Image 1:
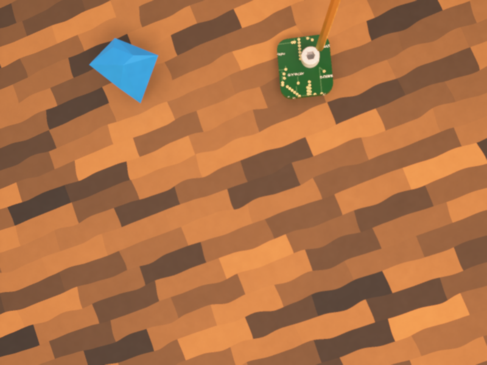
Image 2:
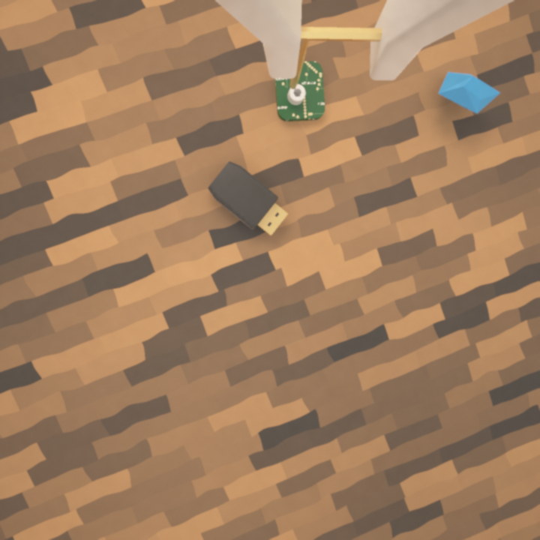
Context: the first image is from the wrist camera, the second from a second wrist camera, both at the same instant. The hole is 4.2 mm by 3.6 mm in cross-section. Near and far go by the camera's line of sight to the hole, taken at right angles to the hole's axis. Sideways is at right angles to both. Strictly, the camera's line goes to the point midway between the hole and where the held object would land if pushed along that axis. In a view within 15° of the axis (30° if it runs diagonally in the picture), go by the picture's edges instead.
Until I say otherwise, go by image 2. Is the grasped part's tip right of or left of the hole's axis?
Left
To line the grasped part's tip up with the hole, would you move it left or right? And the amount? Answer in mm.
Right, 3.2 mm
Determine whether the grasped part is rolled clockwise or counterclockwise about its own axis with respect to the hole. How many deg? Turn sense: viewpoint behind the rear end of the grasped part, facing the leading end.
Can't tell exactly from this view: probably between 10 degrees clockwise and 21 degrees counterclockwise. I'd look again from closer, or from another side.
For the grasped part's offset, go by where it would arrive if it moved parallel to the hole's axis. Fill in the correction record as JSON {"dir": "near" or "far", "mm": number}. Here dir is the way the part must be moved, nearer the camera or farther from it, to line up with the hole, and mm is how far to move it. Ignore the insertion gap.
{"dir": "far", "mm": 1.6}
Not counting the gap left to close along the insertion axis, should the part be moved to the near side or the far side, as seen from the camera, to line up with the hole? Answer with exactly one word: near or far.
far
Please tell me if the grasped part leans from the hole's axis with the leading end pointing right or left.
Right
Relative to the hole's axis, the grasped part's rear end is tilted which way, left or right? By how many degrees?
Left, 2 degrees
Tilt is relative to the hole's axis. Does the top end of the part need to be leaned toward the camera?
No
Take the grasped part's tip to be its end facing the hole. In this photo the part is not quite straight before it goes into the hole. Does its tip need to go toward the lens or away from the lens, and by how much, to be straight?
Toward the lens, 11°
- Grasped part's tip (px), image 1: (319, 48)
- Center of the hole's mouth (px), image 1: (310, 55)
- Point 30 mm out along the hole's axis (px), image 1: (313, 27)
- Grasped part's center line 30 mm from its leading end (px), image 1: (334, 4)
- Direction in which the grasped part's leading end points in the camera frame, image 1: [0.00, 0.20, 0.98]
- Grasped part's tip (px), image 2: (293, 85)
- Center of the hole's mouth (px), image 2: (297, 92)
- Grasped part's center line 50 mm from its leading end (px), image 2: (301, 50)
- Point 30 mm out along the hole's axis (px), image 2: (311, 63)
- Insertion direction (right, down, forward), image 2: [-0.11, -0.08, 0.99]
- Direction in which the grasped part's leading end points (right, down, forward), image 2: [0.01, -0.24, 0.97]
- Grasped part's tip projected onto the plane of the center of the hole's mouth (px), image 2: (290, 92)
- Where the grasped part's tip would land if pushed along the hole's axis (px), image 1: (318, 54)
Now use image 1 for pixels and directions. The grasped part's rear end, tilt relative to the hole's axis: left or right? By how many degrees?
Right, 6 degrees
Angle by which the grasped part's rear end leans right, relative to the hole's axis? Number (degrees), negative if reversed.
6
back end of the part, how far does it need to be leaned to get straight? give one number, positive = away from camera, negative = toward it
-10°
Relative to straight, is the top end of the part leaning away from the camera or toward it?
It leans 10 degrees away from the camera.
